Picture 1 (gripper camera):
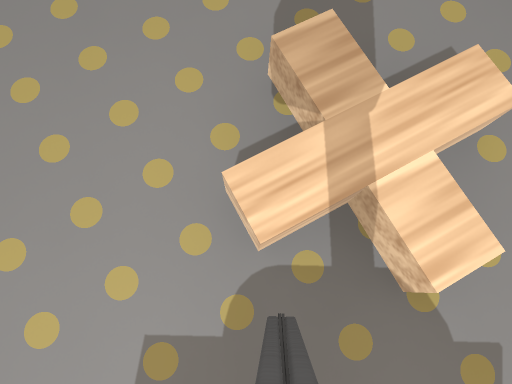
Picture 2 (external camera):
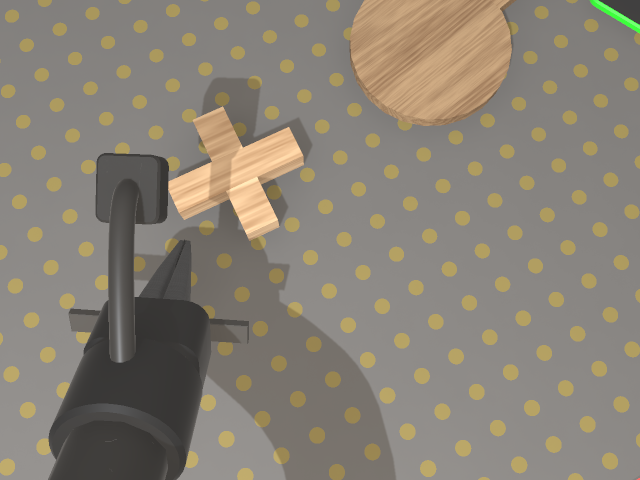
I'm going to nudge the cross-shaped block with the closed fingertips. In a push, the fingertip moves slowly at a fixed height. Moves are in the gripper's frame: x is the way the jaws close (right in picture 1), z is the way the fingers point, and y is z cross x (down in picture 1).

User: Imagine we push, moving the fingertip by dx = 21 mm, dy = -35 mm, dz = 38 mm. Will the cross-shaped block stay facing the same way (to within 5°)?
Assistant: No

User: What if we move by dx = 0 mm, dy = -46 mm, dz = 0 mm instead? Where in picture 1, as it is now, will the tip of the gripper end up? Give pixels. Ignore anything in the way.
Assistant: (292, 206)

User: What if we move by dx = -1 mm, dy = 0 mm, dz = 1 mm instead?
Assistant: (276, 328)
